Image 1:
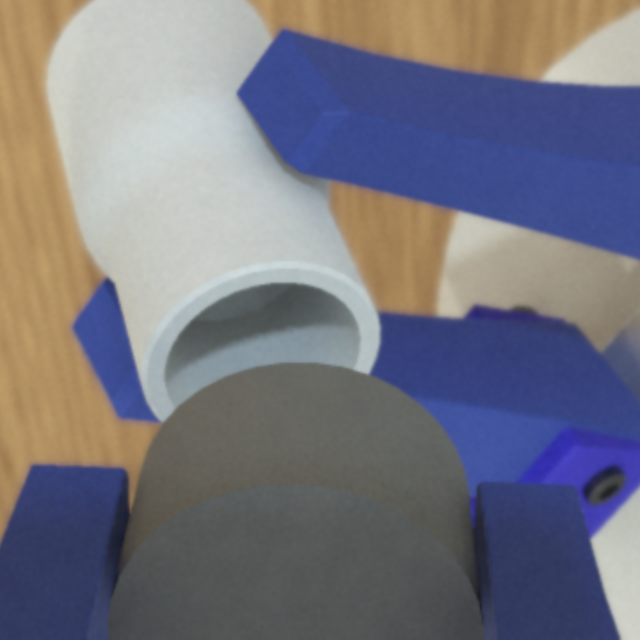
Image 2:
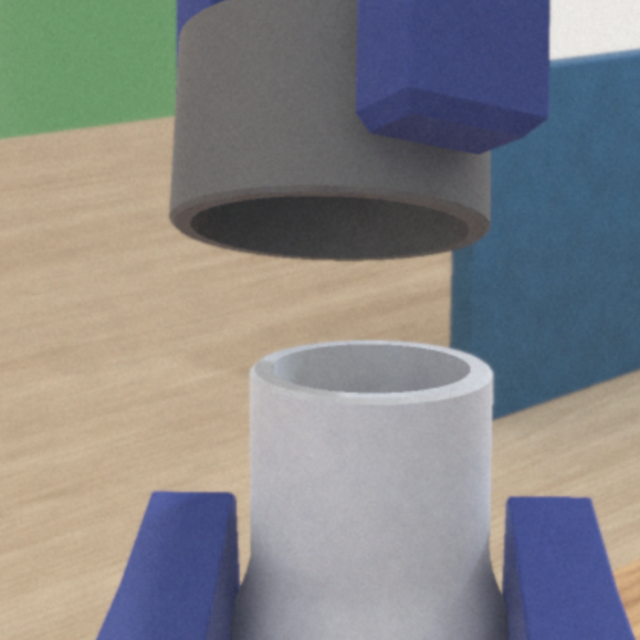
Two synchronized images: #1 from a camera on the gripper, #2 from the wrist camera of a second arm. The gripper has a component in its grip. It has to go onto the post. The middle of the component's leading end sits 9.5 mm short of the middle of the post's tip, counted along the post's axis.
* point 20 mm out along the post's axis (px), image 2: (372, 65)
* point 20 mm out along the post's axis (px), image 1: (350, 604)
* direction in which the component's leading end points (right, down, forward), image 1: [0.03, -0.39, 0.92]

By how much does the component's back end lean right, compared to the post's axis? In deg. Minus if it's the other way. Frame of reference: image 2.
1.2

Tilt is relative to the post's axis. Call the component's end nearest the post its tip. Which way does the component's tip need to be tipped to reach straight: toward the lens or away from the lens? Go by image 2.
Away from the lens, by 21.0°.
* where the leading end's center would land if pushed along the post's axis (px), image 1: (265, 396)
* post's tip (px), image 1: (263, 361)

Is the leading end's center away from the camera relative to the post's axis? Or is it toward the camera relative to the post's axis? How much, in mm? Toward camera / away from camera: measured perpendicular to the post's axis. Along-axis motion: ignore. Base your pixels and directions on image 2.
2 mm toward

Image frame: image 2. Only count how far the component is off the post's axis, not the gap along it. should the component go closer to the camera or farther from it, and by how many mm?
farther from the camera, 2 mm
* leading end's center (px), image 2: (330, 230)
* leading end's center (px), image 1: (302, 502)
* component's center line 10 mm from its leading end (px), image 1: (296, 611)
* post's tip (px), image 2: (371, 366)
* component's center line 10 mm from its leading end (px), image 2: (334, 82)
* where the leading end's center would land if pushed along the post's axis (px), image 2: (329, 373)
